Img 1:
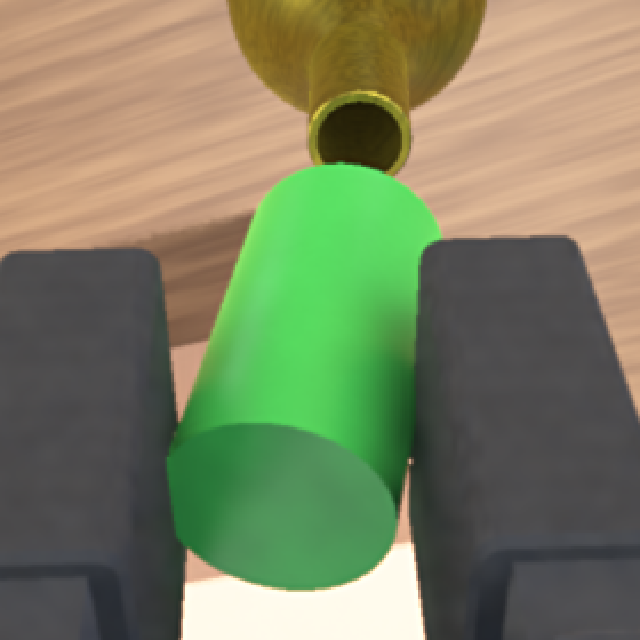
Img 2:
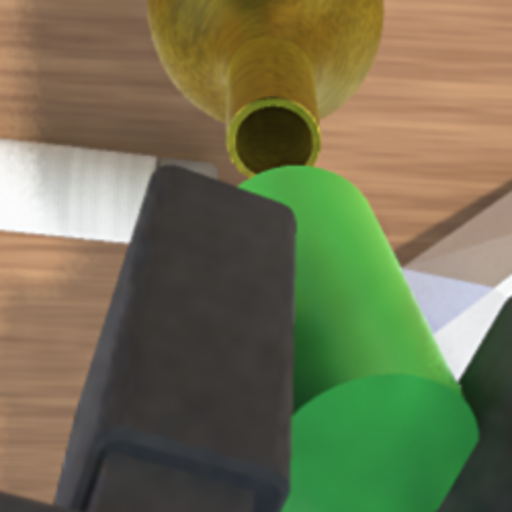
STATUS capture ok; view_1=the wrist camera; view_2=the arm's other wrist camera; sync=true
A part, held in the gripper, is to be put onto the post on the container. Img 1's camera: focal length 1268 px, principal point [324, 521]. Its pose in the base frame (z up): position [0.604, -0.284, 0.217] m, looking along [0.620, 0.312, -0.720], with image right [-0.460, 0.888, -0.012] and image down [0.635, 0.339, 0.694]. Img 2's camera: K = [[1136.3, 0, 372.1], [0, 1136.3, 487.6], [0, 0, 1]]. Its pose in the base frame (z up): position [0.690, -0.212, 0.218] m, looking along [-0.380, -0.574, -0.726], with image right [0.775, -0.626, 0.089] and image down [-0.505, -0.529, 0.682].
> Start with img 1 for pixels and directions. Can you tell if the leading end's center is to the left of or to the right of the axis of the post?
left
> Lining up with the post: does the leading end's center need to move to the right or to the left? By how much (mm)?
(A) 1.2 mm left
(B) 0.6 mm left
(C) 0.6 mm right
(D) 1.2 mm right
D
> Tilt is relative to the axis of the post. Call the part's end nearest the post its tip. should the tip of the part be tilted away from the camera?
yes
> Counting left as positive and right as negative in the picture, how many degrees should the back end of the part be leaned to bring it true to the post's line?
-9°
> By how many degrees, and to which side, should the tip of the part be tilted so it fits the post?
9° to the left
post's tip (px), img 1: [359, 142]
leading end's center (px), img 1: [347, 249]
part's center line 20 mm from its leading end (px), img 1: [305, 404]
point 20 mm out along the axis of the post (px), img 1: [361, 255]
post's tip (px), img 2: [274, 143]
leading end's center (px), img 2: [290, 245]
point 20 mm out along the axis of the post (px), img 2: [279, 242]
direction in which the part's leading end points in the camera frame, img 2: [-0.25, -0.67, 0.70]
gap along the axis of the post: 19.5 mm
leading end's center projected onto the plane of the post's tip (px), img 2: [284, 149]
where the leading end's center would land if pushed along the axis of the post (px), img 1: [347, 139]
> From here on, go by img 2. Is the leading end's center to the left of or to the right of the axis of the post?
right
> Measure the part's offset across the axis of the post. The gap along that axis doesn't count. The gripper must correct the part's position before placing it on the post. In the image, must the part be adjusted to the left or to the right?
To the left
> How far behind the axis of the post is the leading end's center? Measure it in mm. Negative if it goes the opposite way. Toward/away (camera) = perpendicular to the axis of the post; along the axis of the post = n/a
0.7
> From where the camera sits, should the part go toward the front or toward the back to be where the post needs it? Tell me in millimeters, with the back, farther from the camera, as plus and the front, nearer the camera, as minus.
-0.7 mm
